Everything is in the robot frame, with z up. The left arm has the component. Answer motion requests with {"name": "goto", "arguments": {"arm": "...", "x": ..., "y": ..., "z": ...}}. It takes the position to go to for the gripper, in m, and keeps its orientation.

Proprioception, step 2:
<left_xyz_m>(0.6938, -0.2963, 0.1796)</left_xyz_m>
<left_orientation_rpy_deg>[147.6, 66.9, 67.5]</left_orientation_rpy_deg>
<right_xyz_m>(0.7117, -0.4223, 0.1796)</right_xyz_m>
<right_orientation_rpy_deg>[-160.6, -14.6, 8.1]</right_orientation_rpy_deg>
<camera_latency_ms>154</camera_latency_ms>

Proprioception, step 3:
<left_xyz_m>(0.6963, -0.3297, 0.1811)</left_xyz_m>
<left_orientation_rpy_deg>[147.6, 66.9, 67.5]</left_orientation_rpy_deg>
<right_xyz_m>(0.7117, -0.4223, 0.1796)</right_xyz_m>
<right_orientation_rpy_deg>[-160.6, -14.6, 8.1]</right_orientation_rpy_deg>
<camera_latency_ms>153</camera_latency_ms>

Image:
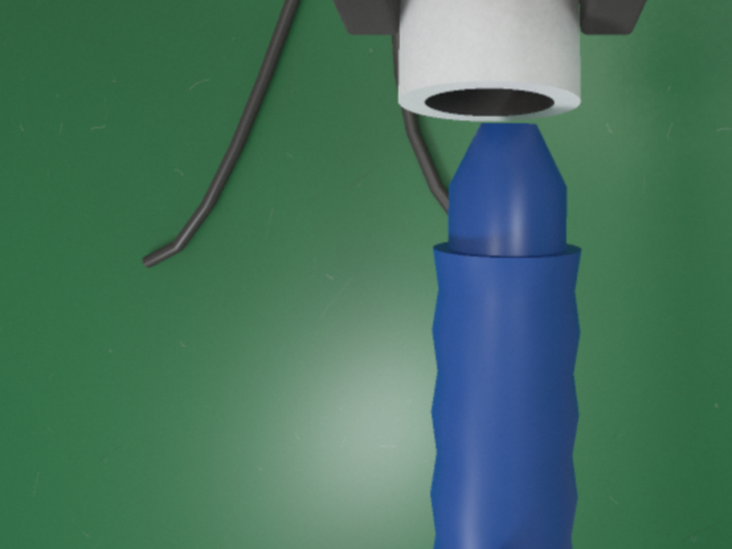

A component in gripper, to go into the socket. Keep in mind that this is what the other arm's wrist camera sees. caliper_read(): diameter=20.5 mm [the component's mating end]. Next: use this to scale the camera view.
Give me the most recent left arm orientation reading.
[147.6, 66.9, 67.5]
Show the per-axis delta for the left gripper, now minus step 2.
(0.0025, -0.0334, 0.0015)
